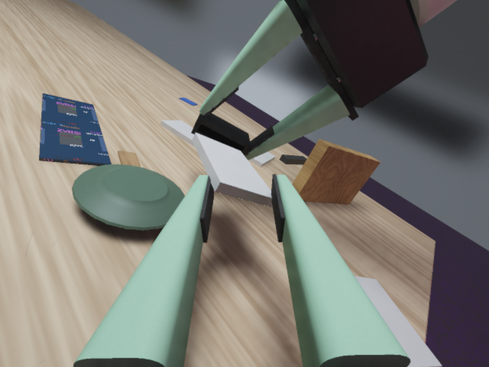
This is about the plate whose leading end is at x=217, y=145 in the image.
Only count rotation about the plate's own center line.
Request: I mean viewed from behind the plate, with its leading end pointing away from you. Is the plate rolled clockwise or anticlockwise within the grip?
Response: clockwise
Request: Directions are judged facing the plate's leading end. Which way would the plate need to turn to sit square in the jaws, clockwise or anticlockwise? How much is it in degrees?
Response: clockwise, 31 degrees
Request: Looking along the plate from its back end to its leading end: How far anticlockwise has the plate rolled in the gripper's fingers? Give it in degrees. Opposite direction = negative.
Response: -31
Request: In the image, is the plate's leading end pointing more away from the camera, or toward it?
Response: away
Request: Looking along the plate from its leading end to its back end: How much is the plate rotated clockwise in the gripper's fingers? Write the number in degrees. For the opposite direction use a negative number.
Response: -31
